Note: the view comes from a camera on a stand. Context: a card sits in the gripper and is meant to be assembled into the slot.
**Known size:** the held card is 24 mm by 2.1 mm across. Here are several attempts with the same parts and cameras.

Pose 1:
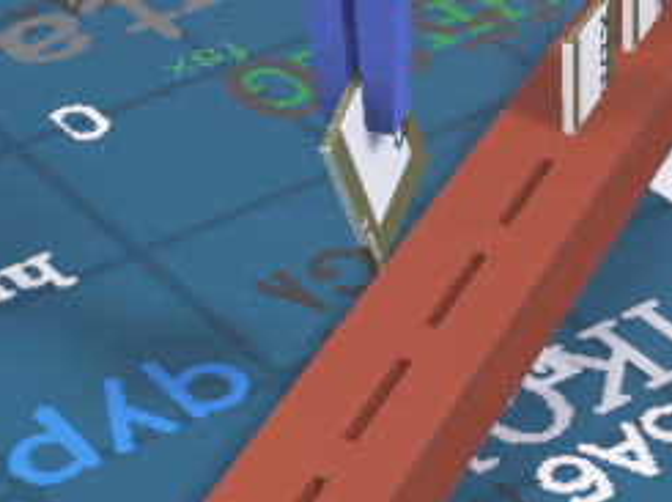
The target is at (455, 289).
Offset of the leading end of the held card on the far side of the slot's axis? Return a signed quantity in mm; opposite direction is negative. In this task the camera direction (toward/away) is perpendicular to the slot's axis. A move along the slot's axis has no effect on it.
-18.5
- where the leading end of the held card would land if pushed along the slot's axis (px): (408, 351)

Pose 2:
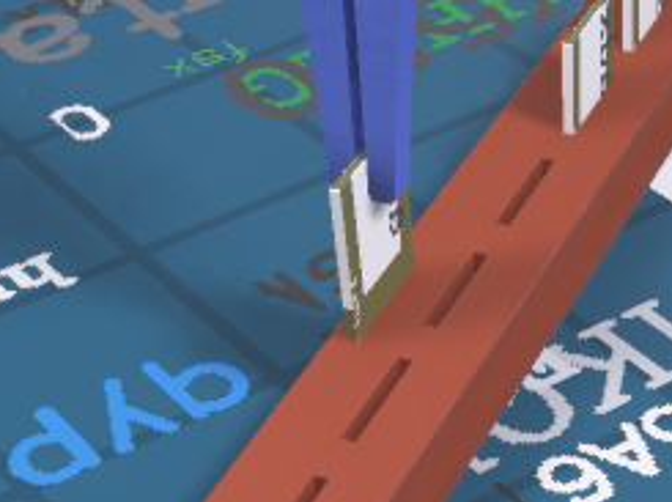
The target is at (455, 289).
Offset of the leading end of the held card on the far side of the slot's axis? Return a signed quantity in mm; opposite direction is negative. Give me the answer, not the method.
-4.0
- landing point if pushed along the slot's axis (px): (381, 306)

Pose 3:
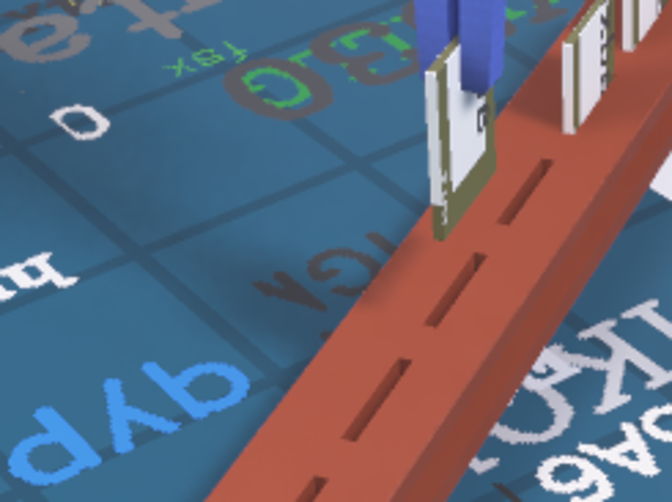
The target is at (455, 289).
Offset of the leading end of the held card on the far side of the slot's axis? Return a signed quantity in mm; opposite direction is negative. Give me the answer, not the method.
-3.7
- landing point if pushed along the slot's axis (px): (469, 300)
